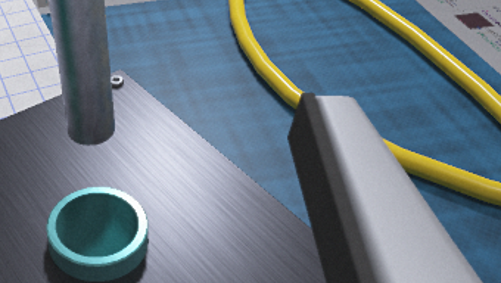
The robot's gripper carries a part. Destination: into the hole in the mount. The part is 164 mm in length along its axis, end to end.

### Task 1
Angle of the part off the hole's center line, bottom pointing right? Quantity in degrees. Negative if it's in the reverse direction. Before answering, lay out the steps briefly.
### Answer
Bottom at [91, 128]
20 mm back along its center line: [82, 54]
If it were straight, that would be at [86, 52]
The difference has a component of 3.7 px left
At about 5.01 px/mm, that's 3.7 / 5.01 = 0.7 mm
Its top leans asin(0.7 / 20) = 2° that way, so its bottom points right
Final answer: 2
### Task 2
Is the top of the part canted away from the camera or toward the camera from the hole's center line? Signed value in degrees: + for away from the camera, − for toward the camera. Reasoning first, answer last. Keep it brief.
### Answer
Bottom at [91, 128]
20 mm back along its center line: [82, 54]
If it were straight, that would be at [86, 52]
The difference has a component of 1.9 px toward the camera
At about 2.82 px/mm, that's 1.9 / 2.82 = 0.7 mm
Its top leans asin(0.7 / 20) = 2° that way, so its bottom points away from the camera
Final answer: -2
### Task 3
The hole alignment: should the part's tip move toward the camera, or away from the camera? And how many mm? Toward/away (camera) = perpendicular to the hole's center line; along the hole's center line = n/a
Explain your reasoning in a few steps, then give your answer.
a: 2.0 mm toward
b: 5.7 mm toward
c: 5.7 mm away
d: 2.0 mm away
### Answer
Bottom at [91, 128], hole at [97, 223]
Gap along the axis ≈ 23.5 mm
Pushed straight in, it lands at [96, 204]
Its miss has a component of 18.8 px away from the camera
Scale that way ≈ 3.27 px/mm
Offset = 18.8 / 3.27 = 5.7 mm
Final answer: b
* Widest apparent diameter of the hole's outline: 84 px
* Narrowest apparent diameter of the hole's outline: 65 px
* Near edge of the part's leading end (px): [92, 145]
